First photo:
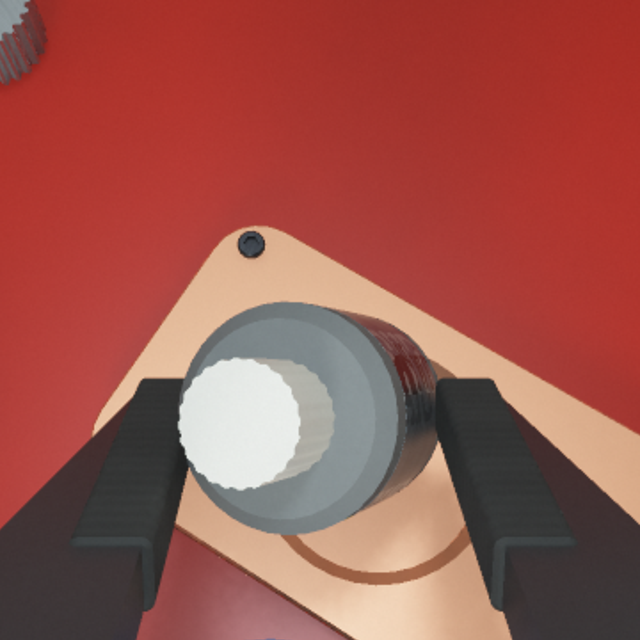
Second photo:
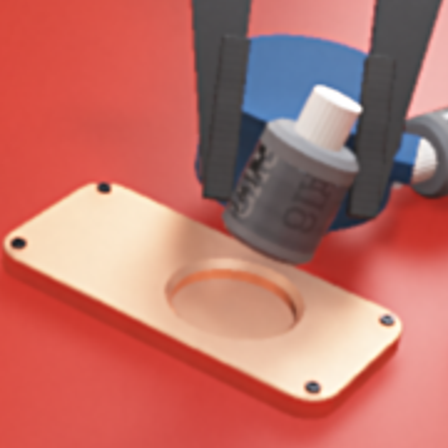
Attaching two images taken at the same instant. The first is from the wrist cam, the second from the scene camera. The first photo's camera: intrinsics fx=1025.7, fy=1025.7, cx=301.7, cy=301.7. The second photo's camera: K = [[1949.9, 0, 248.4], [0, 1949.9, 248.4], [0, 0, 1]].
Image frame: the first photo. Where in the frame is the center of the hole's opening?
[376, 460]

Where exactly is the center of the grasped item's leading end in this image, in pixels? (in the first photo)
[352, 408]

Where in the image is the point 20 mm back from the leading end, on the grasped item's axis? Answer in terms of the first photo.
[309, 414]

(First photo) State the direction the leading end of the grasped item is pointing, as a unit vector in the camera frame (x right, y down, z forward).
[0.31, 0.06, 0.95]

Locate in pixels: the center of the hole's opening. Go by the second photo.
[234, 298]

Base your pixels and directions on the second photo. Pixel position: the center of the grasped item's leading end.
[263, 244]

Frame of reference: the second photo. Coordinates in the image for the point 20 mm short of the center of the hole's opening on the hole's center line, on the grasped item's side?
[245, 236]

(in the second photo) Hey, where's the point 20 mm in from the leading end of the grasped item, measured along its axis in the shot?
[297, 177]

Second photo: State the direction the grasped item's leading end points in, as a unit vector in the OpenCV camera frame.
[-0.44, 0.86, 0.26]

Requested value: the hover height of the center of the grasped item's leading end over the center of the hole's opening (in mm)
20.5

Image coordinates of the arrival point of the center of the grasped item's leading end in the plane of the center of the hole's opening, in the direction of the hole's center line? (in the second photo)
[252, 307]

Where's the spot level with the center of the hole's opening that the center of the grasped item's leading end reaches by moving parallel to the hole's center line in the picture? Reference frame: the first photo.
[346, 438]

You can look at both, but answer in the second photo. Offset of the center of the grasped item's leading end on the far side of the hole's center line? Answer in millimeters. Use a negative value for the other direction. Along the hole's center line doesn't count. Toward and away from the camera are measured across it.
-3.1

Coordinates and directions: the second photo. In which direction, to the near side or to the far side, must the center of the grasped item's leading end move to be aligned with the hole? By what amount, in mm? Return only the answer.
3.1 mm to the far side

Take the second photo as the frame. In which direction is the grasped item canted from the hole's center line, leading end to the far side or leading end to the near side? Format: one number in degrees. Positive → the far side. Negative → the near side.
-17

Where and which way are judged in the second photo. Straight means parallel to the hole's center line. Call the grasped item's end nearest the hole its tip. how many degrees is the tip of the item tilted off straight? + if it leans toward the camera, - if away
+17°

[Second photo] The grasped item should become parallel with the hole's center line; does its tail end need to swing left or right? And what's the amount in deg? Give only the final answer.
17° left

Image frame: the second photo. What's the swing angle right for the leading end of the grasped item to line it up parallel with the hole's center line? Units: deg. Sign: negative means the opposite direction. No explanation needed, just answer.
17

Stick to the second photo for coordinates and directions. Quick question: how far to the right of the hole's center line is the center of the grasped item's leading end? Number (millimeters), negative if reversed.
5.0

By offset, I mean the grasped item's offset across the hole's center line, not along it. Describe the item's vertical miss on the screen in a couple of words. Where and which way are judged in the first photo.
Too far up

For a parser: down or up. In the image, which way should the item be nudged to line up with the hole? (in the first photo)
down
